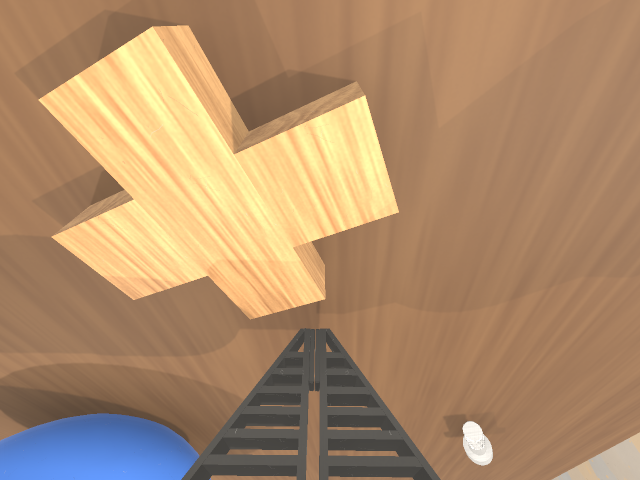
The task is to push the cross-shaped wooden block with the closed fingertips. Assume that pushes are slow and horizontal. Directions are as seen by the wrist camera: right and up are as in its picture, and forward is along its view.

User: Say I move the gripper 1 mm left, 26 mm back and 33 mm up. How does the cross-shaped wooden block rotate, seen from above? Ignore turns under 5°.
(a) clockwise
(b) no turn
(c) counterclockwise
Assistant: c

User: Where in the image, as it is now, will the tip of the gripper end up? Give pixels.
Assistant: (310, 256)

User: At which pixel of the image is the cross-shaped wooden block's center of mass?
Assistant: (226, 208)

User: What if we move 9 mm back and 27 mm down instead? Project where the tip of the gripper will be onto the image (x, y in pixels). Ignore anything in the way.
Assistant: (314, 413)

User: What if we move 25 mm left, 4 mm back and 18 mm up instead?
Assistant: (251, 290)

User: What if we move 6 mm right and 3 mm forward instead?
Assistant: (328, 331)

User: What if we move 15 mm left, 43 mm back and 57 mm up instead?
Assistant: (254, 167)
